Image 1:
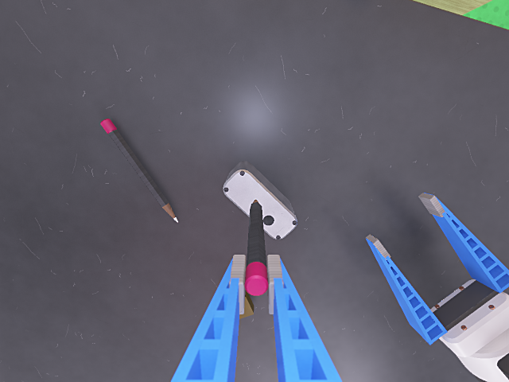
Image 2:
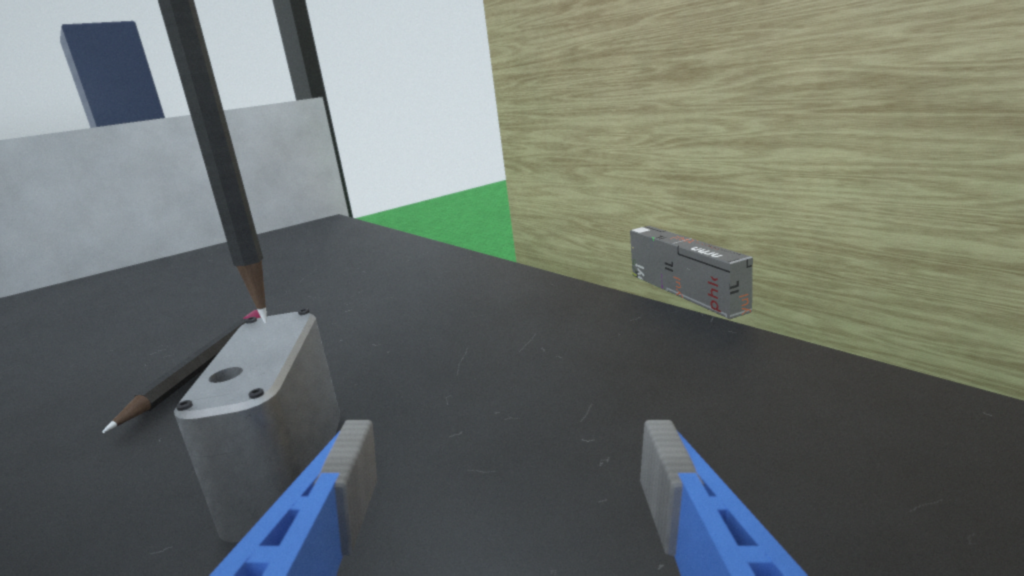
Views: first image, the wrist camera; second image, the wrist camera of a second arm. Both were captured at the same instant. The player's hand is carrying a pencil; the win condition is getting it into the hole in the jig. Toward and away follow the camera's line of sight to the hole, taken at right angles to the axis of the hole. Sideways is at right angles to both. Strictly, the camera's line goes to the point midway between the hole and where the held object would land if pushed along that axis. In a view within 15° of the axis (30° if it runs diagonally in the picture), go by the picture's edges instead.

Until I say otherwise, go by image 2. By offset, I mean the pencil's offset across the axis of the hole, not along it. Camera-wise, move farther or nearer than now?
Nearer
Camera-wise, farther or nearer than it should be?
Farther
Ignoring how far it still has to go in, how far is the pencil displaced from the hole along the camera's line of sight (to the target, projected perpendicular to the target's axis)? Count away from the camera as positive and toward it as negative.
+21.6 mm
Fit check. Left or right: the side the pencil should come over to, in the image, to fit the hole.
Left
